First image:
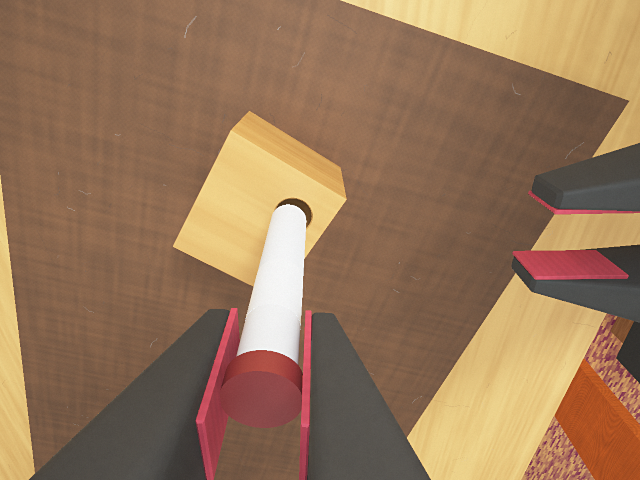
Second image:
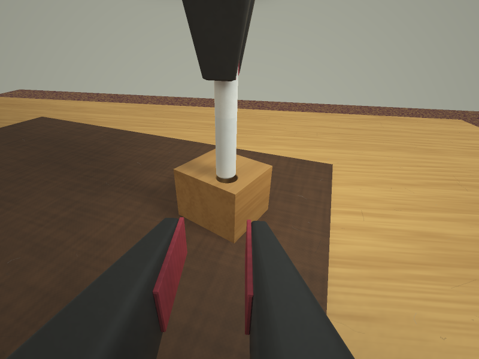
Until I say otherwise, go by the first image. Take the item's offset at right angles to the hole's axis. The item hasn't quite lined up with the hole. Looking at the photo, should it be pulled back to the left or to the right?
It should be pulled back to the right.
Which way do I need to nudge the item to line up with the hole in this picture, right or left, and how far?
Right, 1.4 mm
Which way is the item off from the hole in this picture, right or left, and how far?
Left, 1.4 mm
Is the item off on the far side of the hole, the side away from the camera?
Yes
